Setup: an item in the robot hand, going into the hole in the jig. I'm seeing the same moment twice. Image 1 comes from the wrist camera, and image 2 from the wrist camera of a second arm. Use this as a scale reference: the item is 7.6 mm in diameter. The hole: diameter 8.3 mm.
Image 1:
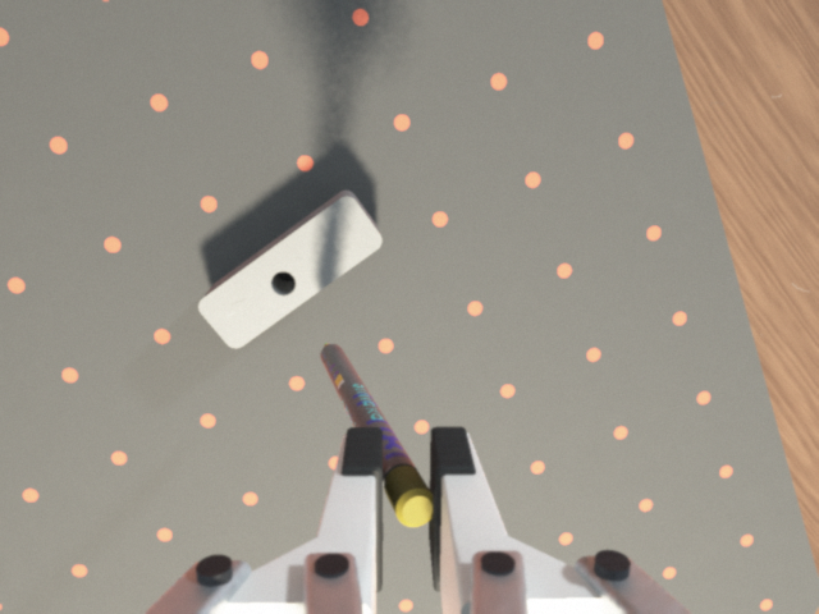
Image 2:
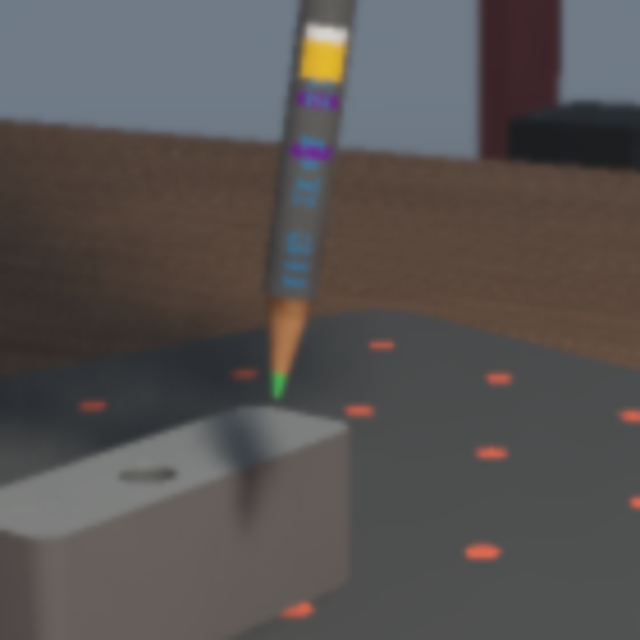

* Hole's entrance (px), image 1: [283, 283]
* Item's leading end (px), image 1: [325, 343]
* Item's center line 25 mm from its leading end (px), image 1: [337, 364]
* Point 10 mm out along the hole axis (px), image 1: [280, 289]
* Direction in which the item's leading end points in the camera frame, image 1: [-0.26, -0.21, 0.94]
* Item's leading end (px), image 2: [276, 397]
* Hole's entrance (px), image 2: [147, 473]
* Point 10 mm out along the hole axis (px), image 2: [144, 406]
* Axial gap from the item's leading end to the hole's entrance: 14.8 mm
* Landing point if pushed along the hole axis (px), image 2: [278, 500]
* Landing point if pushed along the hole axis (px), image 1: [326, 331]
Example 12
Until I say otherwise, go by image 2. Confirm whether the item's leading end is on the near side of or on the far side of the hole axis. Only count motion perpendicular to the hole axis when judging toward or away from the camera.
Near side
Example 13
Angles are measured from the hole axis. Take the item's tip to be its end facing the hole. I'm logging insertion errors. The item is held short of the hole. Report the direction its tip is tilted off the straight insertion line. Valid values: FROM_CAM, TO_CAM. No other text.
TO_CAM
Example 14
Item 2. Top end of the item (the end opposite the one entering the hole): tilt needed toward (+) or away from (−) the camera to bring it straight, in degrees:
4°
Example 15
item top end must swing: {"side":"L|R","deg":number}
{"side":"L","deg":8}
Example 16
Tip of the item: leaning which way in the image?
Left
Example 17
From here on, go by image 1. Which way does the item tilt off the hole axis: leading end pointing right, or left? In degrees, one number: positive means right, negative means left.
-9
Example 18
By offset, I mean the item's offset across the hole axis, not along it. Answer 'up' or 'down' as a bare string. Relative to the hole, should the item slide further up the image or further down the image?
up
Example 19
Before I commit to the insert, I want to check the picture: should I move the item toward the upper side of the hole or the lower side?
Move it toward the upper side in the picture.
